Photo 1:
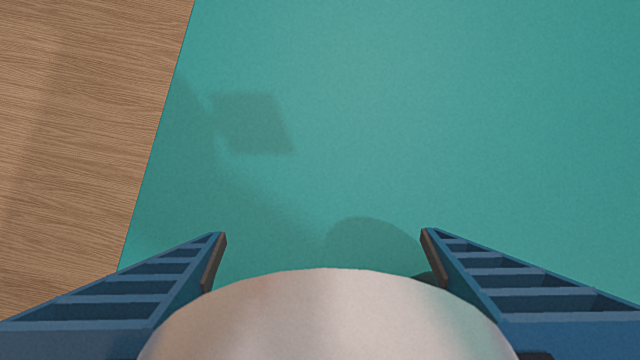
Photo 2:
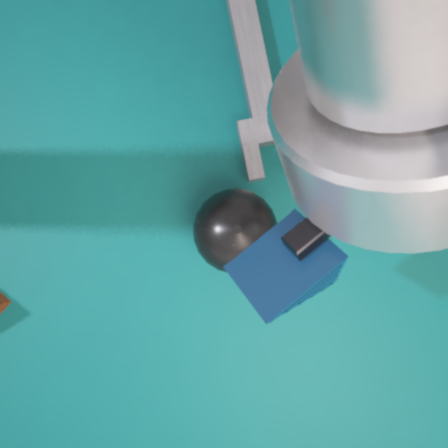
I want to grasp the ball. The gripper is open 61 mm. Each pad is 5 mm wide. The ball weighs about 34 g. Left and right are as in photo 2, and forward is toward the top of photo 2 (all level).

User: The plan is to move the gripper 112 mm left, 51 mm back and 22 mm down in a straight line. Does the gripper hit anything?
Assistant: No
